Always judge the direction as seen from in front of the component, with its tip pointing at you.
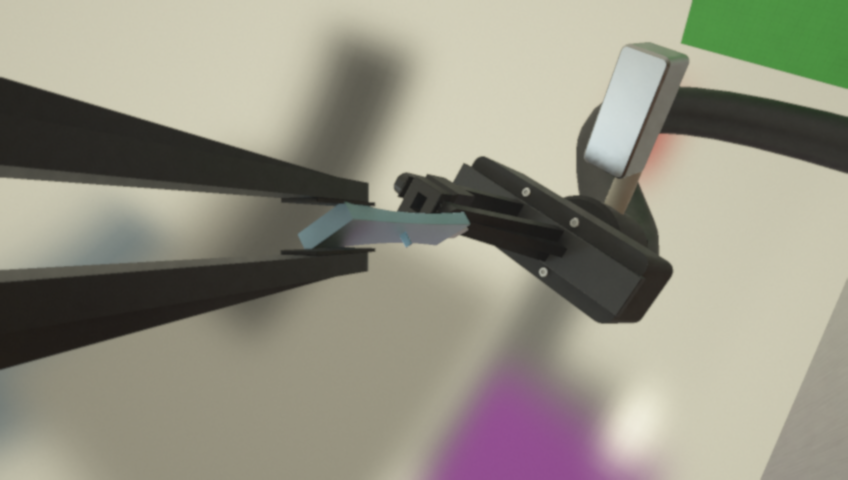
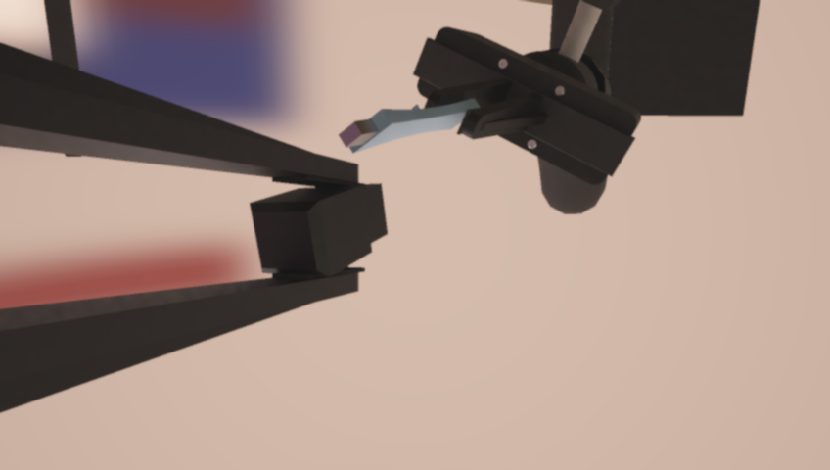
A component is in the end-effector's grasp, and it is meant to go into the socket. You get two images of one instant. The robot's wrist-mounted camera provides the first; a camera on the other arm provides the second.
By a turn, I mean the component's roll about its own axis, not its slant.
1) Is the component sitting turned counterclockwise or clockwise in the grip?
Clockwise
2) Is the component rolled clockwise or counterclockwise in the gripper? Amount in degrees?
Clockwise, 31 degrees
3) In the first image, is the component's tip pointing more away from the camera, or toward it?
Away
